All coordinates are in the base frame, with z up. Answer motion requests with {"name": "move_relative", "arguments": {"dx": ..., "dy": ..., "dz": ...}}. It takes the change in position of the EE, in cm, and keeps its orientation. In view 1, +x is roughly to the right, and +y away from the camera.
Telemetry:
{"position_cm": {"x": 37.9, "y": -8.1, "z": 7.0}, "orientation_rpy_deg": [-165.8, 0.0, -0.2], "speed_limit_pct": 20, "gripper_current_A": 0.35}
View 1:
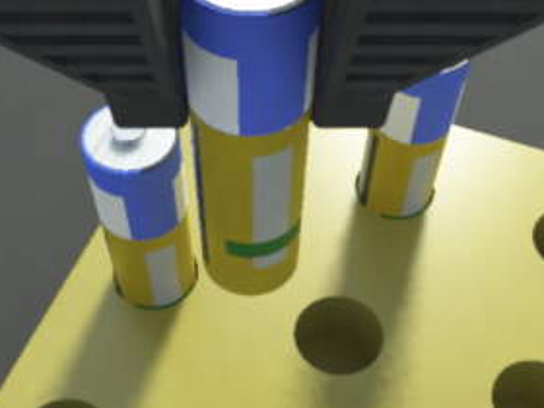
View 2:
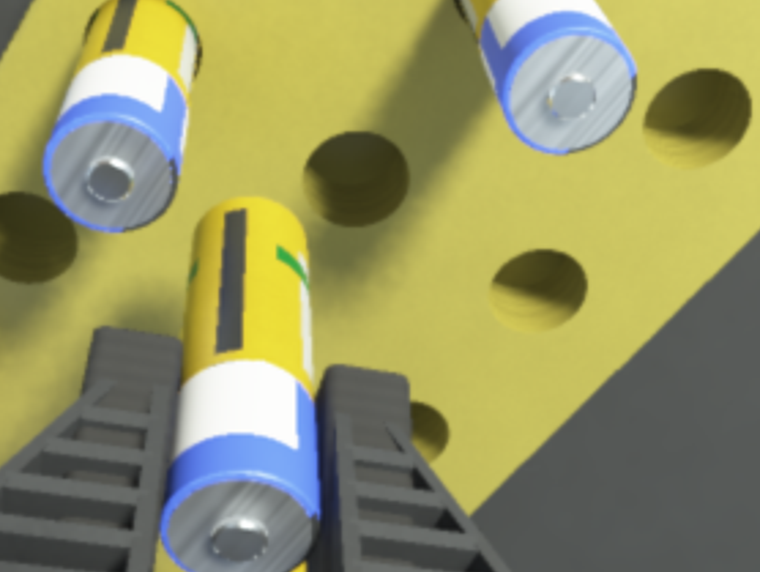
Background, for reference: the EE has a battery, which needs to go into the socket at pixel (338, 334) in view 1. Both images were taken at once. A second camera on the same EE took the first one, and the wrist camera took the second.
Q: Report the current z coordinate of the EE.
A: 7.0
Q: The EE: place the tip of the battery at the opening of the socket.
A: {"name": "move_relative", "arguments": {"dx": 1.5, "dy": 0.0, "dz": -2.4}}
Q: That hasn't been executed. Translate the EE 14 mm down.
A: {"name": "move_relative", "arguments": {"dx": 0.0, "dy": 0.0, "dz": -1.4}}
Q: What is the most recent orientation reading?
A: [-165.8, 0.0, -0.2]
